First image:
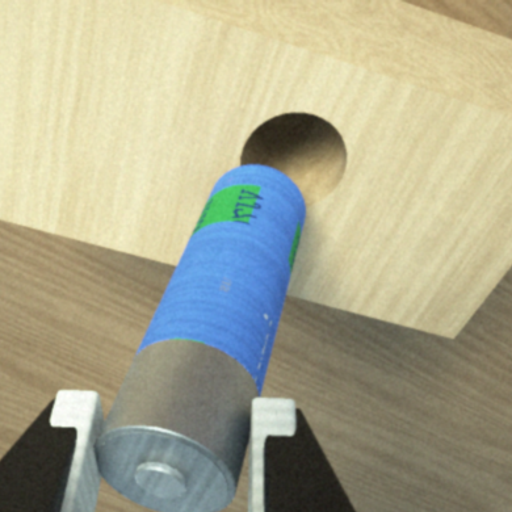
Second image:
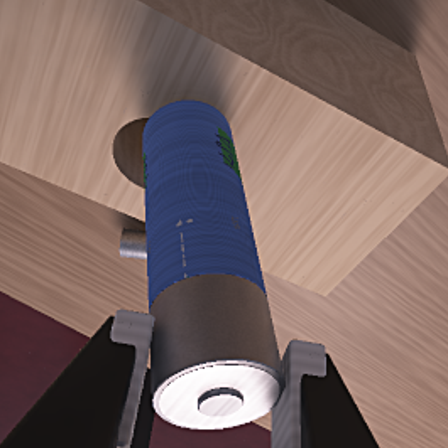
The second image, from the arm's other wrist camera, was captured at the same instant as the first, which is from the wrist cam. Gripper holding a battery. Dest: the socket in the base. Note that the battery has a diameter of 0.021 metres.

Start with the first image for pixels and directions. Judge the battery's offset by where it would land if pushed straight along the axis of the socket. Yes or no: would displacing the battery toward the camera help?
Yes
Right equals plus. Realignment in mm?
8.0 mm
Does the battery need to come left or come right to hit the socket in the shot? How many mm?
Right, 8.0 mm
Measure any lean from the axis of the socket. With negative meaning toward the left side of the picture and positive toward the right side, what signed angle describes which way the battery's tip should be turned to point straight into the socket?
-11°
